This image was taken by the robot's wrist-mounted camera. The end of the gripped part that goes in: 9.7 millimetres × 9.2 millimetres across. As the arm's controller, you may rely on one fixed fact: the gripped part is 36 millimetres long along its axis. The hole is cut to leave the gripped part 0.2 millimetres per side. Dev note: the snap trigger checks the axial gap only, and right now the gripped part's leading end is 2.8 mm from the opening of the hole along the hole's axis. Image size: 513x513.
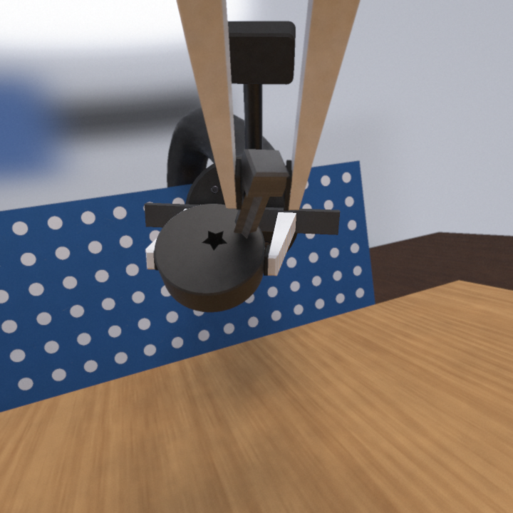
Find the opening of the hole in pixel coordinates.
(214, 239)
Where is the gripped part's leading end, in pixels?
(244, 228)
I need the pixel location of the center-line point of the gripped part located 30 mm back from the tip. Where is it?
(263, 173)
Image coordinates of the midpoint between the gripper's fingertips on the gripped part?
(262, 201)
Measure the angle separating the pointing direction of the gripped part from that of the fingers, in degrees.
15°
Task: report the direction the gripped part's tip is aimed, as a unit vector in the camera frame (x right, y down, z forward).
[-0.26, 0.57, 0.78]
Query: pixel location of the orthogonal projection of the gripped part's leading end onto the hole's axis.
(214, 235)
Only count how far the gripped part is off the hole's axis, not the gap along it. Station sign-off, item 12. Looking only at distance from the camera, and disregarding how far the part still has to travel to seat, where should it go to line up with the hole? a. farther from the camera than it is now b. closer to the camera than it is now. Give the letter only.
b
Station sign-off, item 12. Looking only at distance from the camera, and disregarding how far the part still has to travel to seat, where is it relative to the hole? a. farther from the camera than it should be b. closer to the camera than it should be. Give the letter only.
a
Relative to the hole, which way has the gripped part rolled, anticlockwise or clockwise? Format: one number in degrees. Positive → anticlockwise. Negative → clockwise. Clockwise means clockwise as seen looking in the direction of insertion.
+16
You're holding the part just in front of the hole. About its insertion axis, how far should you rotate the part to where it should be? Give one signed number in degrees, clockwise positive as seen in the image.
+16°
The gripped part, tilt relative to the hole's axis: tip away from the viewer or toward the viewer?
toward
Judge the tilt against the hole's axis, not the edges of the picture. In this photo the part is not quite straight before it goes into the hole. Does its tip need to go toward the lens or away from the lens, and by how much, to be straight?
Away from the lens, 3°
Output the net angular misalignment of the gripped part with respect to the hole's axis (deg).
15°
